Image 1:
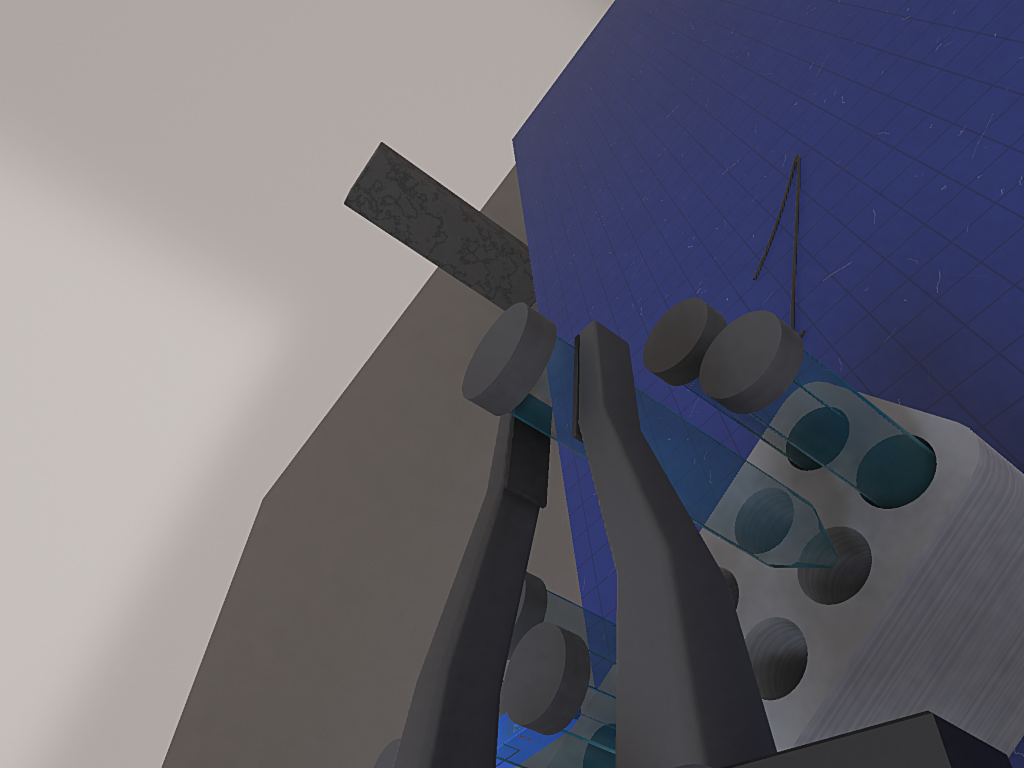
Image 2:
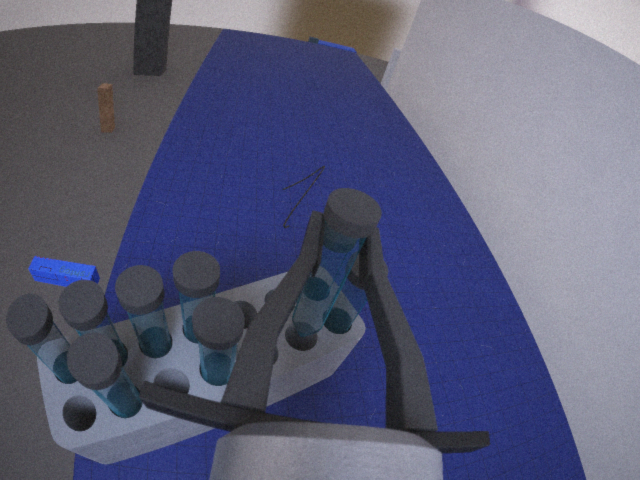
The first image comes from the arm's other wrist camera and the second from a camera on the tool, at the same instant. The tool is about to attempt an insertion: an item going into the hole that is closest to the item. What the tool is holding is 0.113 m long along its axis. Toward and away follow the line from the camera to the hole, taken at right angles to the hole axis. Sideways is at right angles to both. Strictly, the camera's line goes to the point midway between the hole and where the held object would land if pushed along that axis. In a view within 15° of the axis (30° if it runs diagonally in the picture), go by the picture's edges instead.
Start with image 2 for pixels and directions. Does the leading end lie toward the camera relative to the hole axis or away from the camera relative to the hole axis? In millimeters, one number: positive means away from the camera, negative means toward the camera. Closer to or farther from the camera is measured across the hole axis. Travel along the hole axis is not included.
1
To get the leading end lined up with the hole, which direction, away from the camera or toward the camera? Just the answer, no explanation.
Toward
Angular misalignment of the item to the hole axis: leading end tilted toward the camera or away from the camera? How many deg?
Toward, 0.4°
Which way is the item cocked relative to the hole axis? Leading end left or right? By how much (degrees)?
Right, 1.1°
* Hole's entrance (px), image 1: (832, 564)
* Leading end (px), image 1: (829, 559)
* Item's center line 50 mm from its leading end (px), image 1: (699, 478)
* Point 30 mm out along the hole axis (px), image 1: (759, 518)
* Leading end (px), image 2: (302, 333)
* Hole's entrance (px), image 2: (301, 336)
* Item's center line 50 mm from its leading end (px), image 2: (320, 291)
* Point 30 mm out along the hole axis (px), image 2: (312, 313)
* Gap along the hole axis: 1 mm
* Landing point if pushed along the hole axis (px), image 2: (301, 334)
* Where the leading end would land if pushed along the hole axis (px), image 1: (832, 561)
